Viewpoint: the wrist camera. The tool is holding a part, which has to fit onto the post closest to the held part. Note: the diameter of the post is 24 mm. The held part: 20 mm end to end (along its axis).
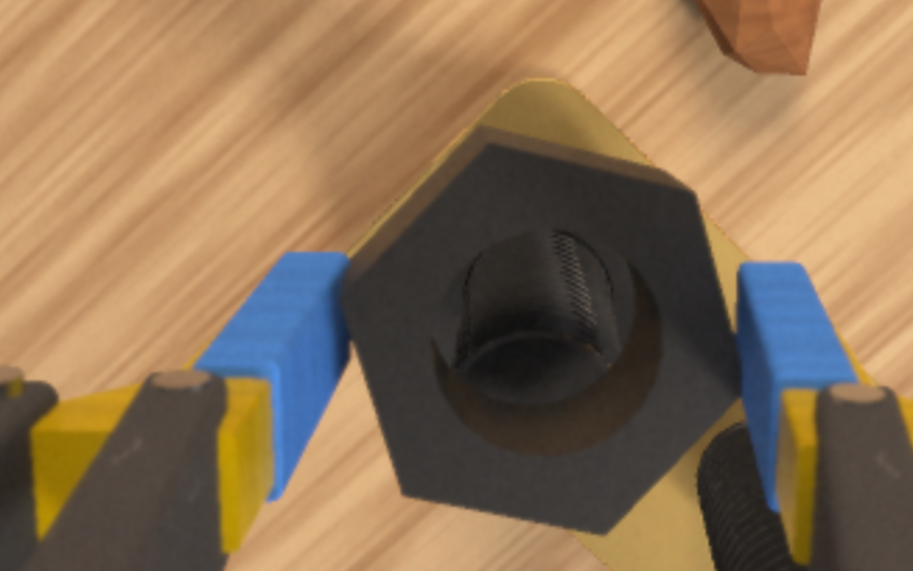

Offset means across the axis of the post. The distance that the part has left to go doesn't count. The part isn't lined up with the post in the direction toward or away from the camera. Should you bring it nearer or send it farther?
Farther
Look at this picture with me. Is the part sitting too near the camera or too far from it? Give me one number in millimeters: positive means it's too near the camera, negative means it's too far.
+16.9 mm
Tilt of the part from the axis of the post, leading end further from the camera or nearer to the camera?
further
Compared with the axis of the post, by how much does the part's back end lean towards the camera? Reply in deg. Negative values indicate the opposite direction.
3
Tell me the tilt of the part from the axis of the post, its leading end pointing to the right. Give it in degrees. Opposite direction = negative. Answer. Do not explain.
-5
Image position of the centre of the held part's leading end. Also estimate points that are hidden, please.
(532, 304)
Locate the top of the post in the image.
(535, 421)
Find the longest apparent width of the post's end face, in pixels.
174 px
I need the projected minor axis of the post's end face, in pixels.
164 px
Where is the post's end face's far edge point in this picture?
(533, 502)
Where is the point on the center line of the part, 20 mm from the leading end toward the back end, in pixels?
(548, 343)
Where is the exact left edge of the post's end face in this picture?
(448, 419)
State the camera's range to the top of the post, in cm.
19.4 cm
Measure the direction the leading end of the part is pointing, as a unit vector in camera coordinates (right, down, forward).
[-0.14, -0.17, 0.98]
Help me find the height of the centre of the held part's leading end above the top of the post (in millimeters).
7.1 mm
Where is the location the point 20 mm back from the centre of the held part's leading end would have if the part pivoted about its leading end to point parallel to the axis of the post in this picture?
(530, 354)
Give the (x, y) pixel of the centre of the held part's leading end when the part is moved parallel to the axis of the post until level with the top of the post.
(533, 289)
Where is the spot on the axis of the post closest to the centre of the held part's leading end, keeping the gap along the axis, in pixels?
(535, 441)
